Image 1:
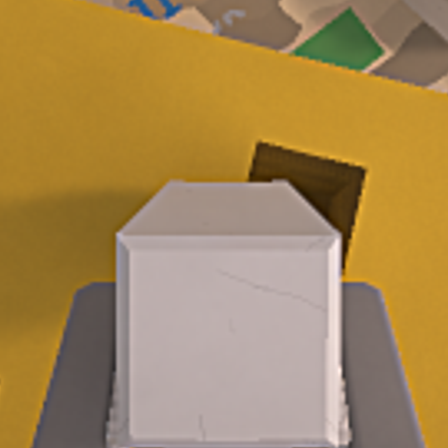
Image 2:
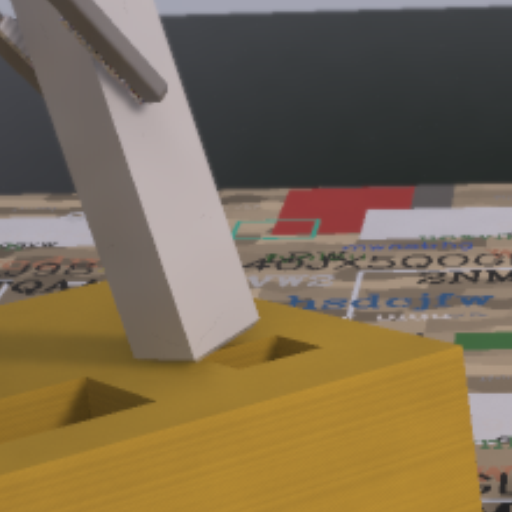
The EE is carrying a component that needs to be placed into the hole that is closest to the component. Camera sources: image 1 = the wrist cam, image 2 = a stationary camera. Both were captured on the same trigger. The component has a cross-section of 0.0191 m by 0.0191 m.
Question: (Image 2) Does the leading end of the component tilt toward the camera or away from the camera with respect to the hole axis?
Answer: Away

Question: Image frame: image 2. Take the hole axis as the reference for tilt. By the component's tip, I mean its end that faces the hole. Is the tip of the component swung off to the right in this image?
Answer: Yes.

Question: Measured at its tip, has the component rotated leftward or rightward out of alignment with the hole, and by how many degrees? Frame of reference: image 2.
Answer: Rightward, 11°

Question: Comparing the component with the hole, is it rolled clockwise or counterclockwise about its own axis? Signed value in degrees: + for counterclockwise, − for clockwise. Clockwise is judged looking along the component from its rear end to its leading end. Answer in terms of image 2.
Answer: 15

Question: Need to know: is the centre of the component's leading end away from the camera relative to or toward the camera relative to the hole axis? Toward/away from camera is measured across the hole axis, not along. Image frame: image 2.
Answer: Away

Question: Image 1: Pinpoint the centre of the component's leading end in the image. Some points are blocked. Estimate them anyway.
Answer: (228, 238)

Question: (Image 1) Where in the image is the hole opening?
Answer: (299, 209)

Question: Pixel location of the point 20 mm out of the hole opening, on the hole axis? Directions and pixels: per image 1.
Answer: (315, 193)

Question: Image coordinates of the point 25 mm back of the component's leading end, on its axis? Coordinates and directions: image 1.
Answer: (228, 258)

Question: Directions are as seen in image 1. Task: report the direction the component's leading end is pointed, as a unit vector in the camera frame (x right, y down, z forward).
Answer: [0.00, 0.16, 0.99]

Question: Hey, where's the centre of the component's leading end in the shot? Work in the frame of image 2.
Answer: (198, 343)

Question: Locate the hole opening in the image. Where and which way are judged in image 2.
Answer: (258, 351)

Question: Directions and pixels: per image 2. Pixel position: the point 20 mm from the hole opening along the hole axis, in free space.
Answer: (245, 256)

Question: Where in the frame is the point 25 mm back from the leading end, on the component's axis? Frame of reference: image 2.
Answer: (161, 232)

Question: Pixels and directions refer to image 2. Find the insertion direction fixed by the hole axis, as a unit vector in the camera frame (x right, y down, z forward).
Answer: [0.12, 0.99, 0.08]

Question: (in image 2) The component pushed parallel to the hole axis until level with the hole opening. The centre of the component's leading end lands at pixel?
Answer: (200, 354)

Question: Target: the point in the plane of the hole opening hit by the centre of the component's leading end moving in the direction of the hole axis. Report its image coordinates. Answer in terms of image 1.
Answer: (227, 239)

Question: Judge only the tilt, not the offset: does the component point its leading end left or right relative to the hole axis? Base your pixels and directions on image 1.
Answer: Right

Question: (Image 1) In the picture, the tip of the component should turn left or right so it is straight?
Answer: left

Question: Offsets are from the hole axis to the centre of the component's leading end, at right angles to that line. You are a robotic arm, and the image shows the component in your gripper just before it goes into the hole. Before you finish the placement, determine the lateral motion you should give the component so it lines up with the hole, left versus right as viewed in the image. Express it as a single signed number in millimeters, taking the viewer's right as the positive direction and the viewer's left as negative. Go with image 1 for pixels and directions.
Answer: +12.1 mm
